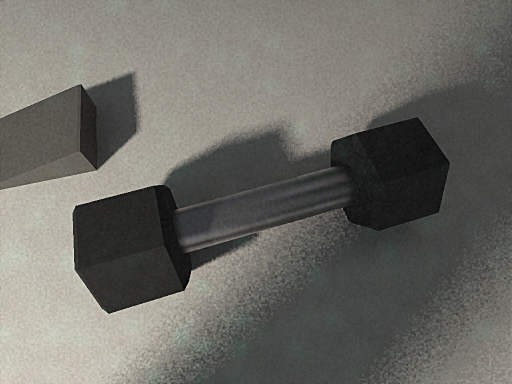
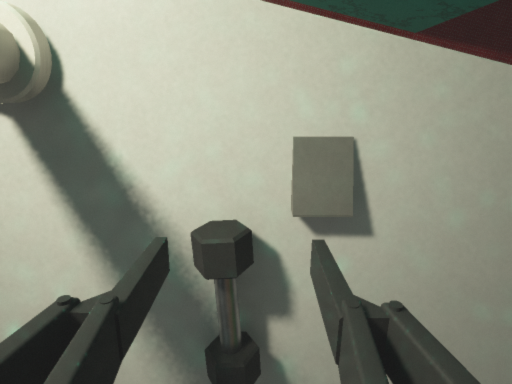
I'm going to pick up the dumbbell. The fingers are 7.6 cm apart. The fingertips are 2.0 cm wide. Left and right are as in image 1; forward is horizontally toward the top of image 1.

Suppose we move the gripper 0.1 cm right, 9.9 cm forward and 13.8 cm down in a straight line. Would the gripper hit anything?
No
